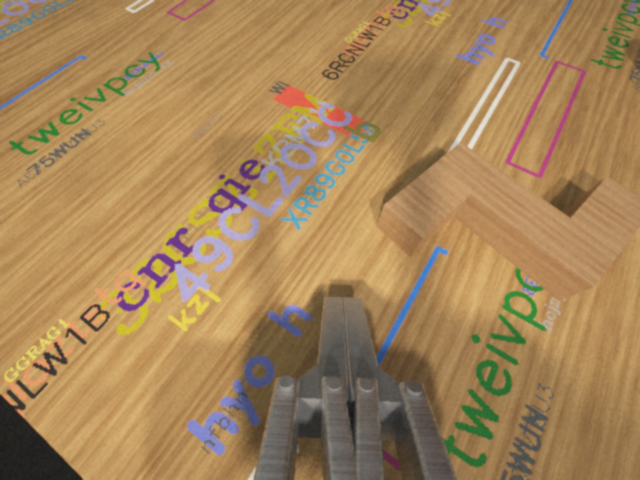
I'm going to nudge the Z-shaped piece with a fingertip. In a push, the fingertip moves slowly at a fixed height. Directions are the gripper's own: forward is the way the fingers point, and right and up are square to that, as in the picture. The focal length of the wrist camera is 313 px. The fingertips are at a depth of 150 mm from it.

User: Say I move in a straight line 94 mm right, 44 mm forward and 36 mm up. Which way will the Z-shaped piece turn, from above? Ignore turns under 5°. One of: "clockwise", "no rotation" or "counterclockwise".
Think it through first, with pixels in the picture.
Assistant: The push goes from (341, 313) to (510, 217).
In the picture, it goes mostly right.
The center of mass is at (507, 217). Projected to the push's height, it's at (504, 220).
The push's line passes through the center of mass.
Pushing right, through the center of mass, slides it with almost no turn.
Answer: no rotation
